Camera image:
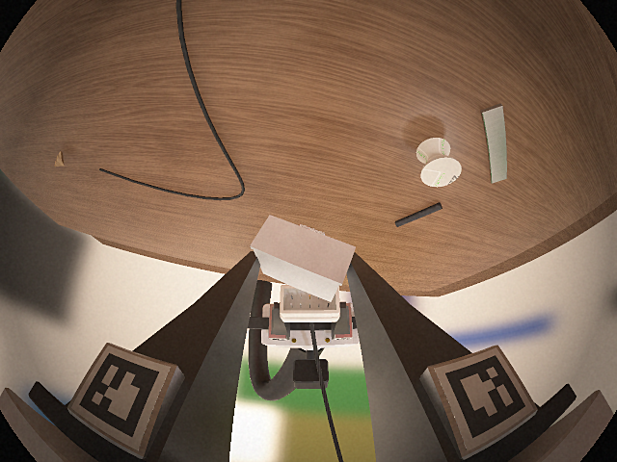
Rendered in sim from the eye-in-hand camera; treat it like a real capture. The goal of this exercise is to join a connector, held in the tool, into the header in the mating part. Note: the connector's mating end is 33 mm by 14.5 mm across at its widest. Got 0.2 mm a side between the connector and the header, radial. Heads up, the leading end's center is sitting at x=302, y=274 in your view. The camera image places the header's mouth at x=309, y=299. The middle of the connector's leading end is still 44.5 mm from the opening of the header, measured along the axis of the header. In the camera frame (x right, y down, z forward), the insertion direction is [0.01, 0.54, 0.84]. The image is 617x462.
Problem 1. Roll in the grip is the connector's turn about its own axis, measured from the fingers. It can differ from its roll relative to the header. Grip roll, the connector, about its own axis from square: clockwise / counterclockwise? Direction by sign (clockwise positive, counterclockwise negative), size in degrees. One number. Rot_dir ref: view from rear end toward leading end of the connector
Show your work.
Across its leading end, its midline runs from x=270, y=260 to x=336, y=287
Square in the fingers, that would run from x=266, y=273 to x=338, y=274
So it's rolled about 23° clockwise
So: 23
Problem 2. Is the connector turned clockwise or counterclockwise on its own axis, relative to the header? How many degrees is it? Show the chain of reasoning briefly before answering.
Across its leading end, its midline runs from x=270, y=260 to x=336, y=287
Matched to the header, that would run from x=266, y=273 to x=338, y=274
So it's rolled about 23° clockwise
So: Clockwise, 23°
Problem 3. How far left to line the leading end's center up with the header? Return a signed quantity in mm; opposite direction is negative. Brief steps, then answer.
Leading end at x=302, y=274, header at x=309, y=299
Gap along the axis ≈ 44.5 mm
Pushed straight in, it lands at x=305, y=299
Its miss has a component of 4.4 px left
Scale that way ≈ 1.57 px/mm
Offset = 4.4 / 1.57 = 2.8 mm
So: -2.8
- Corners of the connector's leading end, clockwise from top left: x=277, y=248, x=342, y=274, x=330, y=302, x=263, y=273
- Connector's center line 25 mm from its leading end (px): x=302, y=248
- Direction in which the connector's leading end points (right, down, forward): [-0.03, 0.54, 0.84]
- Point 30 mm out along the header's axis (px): x=309, y=284
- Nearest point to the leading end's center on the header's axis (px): x=308, y=273
